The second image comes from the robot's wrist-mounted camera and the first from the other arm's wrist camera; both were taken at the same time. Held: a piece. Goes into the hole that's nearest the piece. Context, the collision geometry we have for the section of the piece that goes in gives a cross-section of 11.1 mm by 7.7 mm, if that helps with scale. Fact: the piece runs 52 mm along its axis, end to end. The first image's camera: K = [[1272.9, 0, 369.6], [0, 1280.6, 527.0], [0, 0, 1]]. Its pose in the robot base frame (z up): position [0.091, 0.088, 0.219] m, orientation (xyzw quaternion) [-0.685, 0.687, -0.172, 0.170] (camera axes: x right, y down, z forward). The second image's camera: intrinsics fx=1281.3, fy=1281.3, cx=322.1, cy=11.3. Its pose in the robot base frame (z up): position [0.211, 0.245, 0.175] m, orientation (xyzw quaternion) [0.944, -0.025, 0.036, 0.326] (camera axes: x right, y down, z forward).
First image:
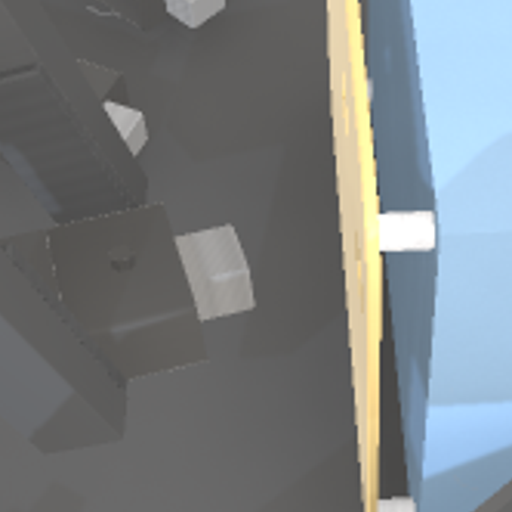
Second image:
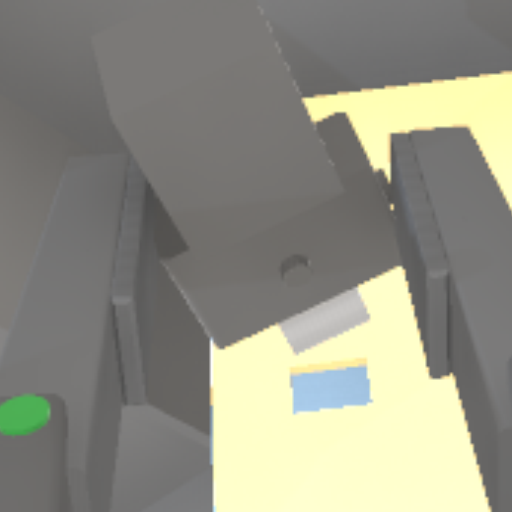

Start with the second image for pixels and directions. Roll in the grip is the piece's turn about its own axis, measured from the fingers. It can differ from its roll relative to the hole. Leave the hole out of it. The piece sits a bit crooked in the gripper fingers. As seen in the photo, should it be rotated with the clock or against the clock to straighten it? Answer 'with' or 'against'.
with

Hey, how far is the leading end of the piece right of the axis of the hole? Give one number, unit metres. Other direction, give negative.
0.0008

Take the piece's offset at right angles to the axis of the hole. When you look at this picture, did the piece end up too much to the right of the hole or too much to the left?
right

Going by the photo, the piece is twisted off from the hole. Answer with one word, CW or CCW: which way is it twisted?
CCW

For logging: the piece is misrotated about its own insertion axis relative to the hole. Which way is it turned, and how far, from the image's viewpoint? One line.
counterclockwise 12.2 degrees

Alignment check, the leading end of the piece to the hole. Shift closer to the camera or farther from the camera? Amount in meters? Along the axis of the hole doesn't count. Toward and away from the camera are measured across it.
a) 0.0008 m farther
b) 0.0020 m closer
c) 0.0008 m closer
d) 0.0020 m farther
d

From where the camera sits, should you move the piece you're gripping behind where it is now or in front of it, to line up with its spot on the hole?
Behind

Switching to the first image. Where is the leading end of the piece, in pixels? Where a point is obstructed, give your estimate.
[243, 265]

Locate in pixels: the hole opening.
[359, 272]

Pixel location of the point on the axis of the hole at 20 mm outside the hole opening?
[230, 279]

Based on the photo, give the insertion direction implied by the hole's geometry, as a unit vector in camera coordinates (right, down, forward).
[1.00, -0.06, 0.04]

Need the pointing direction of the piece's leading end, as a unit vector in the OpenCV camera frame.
[0.96, -0.26, 0.14]

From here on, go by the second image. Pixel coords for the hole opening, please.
[330, 385]

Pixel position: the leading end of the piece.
[325, 317]

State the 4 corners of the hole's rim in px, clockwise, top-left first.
[289, 367], [366, 357], [372, 403], [292, 414]

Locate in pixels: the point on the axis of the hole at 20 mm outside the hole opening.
[317, 295]

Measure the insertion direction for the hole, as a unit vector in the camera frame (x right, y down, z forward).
[0.09, 0.78, 0.62]

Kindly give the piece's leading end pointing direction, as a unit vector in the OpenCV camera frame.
[0.31, 0.73, 0.61]

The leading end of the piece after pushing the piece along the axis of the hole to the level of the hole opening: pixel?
[337, 396]

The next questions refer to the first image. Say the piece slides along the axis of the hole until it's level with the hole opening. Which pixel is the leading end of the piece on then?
[358, 259]
